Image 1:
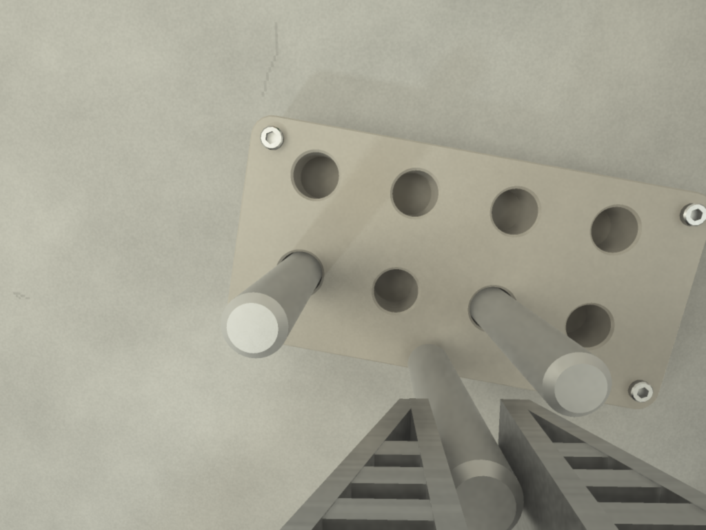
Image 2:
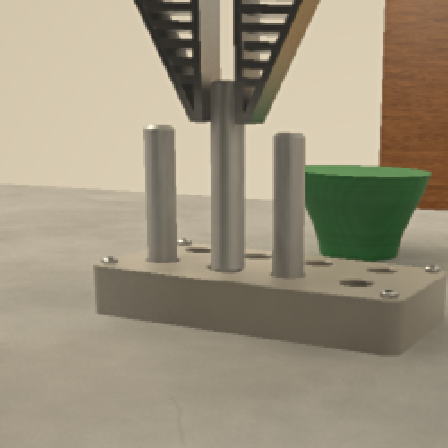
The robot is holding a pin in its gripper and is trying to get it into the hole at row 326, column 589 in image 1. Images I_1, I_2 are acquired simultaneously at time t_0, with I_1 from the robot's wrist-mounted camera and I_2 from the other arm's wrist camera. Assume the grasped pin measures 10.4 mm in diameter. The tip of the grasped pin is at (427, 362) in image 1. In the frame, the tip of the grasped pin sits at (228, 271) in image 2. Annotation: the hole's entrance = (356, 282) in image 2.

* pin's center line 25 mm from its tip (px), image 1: (441, 399)
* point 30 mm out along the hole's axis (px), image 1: (668, 373)
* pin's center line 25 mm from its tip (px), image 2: (227, 194)
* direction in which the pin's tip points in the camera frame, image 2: [-0.03, 0.99, 0.17]
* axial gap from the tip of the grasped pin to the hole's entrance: 2.4 mm
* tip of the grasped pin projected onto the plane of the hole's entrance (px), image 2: (228, 278)
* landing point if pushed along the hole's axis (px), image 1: (426, 359)

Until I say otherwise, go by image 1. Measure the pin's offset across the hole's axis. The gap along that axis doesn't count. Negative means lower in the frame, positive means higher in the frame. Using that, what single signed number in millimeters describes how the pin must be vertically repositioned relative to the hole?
+9.1 mm

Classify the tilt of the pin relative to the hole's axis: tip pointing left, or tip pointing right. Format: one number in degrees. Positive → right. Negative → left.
2
